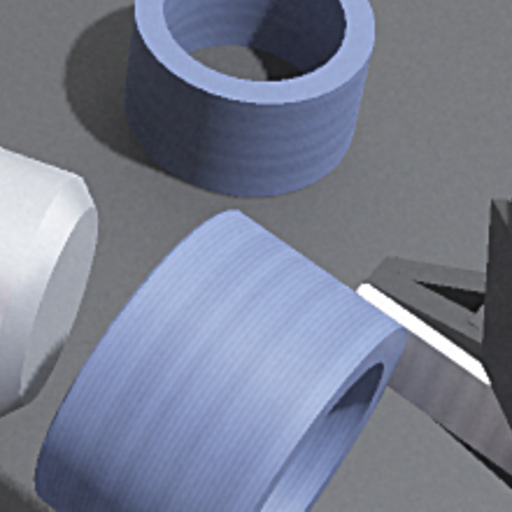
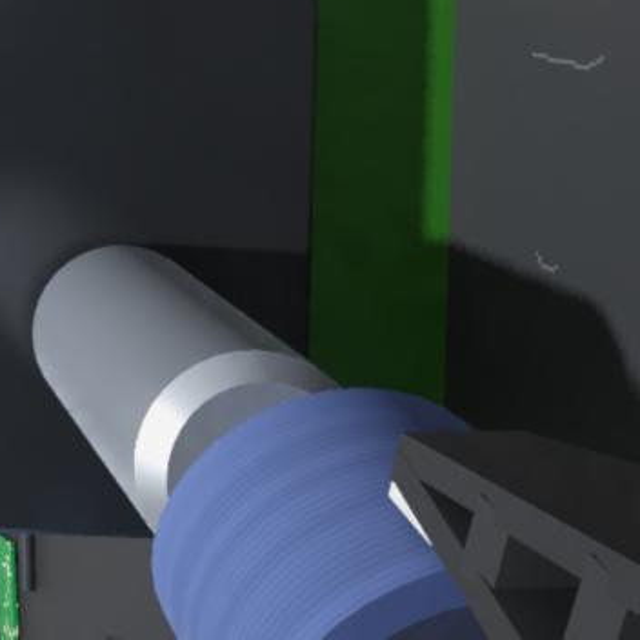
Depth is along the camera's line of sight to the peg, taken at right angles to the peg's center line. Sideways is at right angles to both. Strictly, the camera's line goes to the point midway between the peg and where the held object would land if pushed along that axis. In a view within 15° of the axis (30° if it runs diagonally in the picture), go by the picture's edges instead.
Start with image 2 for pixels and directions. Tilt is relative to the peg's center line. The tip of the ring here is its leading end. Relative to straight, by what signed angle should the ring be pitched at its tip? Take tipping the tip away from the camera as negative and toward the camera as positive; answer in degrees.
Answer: -15°

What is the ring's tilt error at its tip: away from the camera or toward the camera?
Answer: The tip is off by 15° toward the camera.

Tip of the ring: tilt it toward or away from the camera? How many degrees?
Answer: Away, 15°

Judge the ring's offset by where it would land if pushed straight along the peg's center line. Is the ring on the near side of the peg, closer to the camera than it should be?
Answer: No

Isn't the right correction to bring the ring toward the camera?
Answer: Yes
